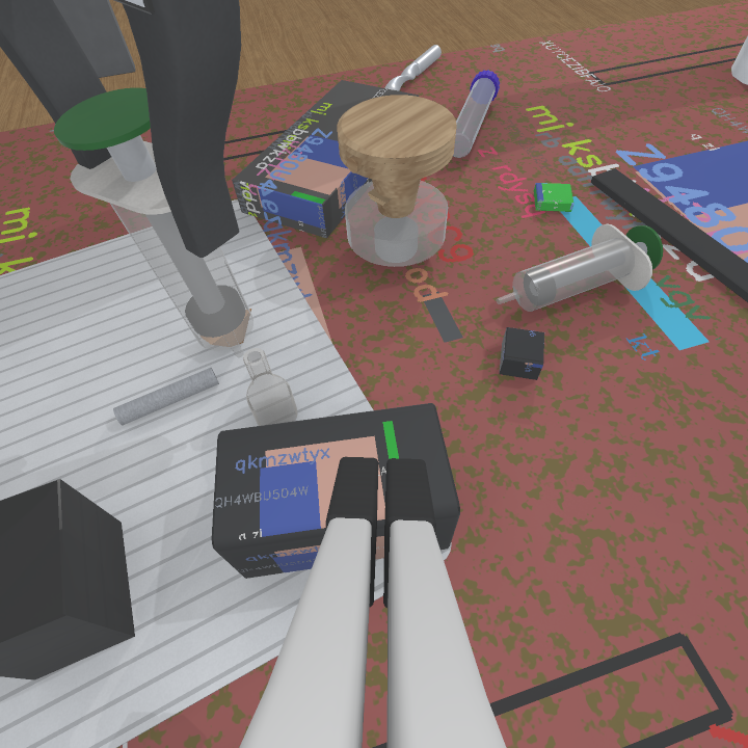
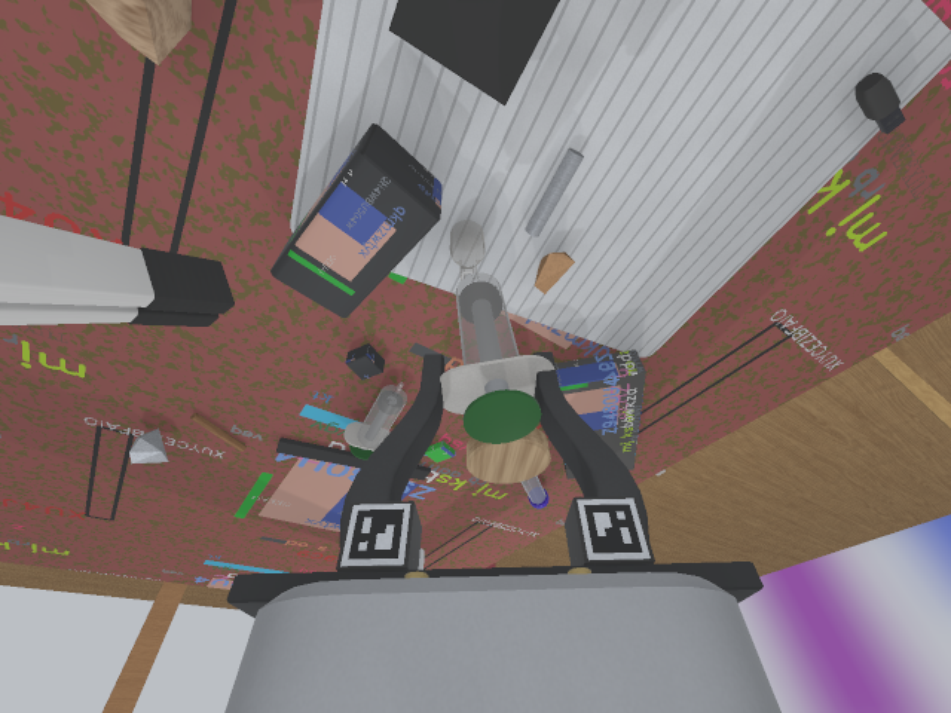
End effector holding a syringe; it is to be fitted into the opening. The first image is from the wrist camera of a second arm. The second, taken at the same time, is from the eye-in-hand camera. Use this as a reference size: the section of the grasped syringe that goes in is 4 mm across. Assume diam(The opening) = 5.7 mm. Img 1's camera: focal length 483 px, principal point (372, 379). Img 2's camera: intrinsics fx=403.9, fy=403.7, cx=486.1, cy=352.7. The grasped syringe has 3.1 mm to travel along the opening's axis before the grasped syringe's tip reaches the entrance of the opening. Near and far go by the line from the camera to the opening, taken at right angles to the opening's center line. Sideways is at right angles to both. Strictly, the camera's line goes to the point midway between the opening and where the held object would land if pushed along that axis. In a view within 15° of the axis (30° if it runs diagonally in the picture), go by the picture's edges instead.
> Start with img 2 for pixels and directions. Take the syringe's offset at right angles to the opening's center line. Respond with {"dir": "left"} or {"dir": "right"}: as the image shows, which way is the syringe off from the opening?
{"dir": "right"}

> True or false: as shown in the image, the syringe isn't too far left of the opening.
True

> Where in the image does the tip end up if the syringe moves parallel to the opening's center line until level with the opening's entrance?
(474, 271)

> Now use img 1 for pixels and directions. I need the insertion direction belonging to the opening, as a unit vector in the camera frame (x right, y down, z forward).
[0.04, 0.57, 0.82]

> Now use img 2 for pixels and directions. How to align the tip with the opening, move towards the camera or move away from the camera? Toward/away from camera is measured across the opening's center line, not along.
Away

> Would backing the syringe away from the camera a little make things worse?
No

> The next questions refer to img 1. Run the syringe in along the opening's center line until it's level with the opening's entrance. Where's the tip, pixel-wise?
(241, 359)

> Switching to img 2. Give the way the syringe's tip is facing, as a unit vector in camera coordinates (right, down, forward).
[-0.12, -0.66, 0.74]

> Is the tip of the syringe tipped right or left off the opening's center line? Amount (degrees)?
Left, 4°

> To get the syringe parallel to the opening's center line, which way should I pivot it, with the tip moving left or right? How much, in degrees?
Right, 4°

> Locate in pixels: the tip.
(475, 274)

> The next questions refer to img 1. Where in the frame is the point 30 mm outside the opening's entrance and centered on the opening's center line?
(233, 304)

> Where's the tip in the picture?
(239, 354)

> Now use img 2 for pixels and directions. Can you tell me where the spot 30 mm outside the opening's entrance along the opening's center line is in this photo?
(470, 314)

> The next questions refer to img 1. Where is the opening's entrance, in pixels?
(254, 356)

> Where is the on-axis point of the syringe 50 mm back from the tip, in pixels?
(186, 256)

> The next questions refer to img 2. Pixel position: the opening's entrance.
(469, 278)

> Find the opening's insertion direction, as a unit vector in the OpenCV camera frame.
[-0.06, -0.69, 0.72]

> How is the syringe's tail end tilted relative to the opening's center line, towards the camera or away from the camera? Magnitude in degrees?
Towards, 2°

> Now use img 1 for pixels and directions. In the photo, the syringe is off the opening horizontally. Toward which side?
The left side

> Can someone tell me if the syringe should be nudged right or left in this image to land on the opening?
It should be nudged right.
